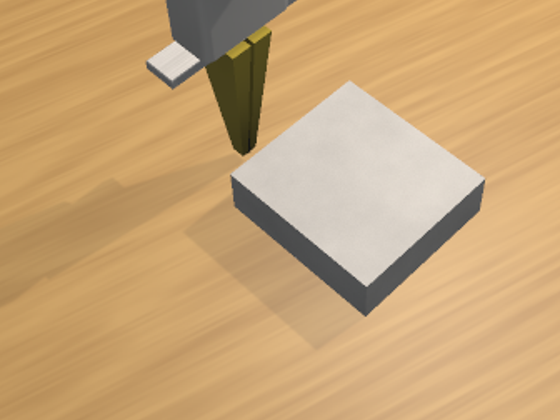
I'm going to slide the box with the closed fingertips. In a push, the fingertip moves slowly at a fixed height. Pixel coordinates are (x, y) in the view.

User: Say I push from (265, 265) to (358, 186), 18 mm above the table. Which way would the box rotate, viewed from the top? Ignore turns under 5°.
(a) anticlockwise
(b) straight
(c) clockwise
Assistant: b
